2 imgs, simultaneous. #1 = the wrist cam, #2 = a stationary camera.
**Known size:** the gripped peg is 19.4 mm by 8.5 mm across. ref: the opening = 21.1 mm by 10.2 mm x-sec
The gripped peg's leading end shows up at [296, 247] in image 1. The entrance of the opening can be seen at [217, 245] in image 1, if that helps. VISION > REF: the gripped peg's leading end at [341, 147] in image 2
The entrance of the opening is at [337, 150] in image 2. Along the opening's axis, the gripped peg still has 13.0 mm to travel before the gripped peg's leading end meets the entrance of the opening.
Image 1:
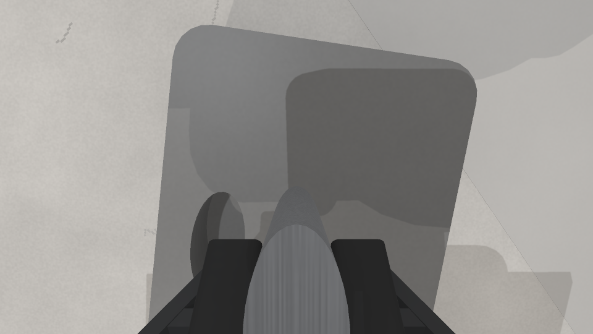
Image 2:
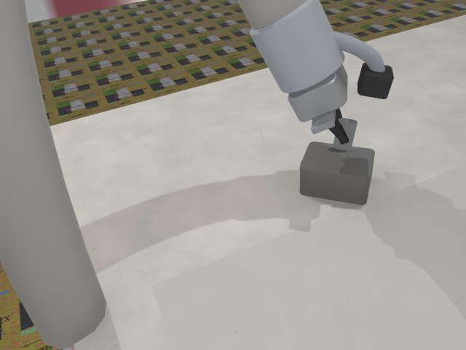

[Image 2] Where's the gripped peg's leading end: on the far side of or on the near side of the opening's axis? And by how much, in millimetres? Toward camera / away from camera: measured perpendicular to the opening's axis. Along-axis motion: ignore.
near side, 14.7 mm
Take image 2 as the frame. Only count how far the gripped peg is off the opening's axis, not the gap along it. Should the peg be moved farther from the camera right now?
Yes
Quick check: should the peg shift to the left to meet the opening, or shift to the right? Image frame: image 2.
It should shift to the left.
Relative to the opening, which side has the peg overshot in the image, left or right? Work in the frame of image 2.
Right
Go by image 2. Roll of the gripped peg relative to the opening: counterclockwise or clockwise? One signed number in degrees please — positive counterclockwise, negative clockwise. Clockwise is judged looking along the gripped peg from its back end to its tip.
8.0
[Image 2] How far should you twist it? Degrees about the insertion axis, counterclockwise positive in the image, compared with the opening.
-8.0
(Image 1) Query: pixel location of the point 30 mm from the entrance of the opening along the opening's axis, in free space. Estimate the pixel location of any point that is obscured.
[174, 333]
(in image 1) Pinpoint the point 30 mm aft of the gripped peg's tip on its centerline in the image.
[296, 328]
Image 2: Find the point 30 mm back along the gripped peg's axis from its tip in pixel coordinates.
[347, 123]
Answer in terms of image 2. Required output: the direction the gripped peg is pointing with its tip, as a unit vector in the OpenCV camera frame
[-0.04, 0.80, 0.59]
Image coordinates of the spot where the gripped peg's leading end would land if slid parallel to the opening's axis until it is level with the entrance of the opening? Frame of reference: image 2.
[340, 157]
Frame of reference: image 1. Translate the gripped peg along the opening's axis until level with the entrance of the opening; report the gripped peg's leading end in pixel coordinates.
[295, 223]
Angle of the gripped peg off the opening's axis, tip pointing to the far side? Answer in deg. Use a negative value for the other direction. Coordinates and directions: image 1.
6.3
